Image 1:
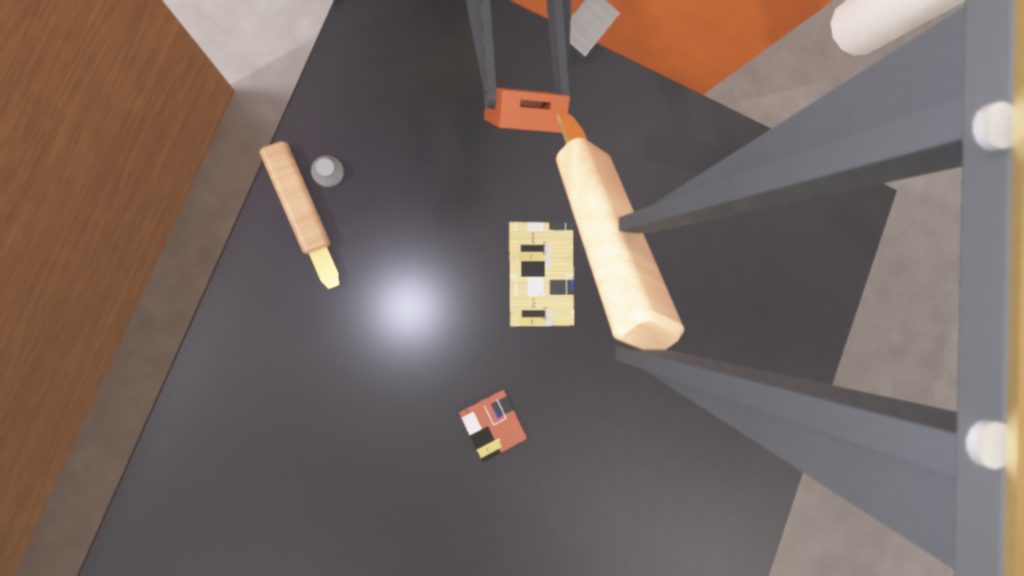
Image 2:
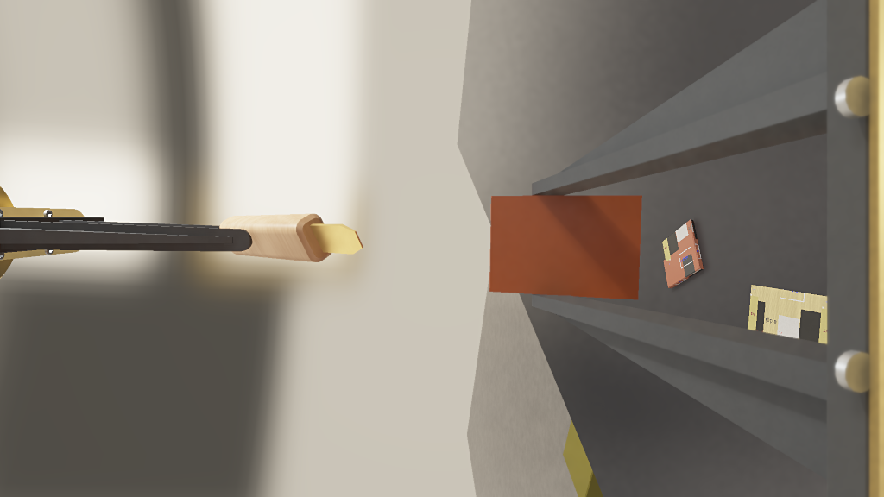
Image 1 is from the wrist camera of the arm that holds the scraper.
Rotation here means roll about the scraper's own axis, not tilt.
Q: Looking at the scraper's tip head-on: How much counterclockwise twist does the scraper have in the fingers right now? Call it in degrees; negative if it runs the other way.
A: +27.2
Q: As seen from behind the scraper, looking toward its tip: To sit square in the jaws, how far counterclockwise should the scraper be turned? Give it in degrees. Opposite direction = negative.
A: +27.2
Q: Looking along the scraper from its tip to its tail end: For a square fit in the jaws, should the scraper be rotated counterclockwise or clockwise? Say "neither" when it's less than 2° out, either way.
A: clockwise
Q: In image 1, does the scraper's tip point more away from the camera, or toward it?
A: away
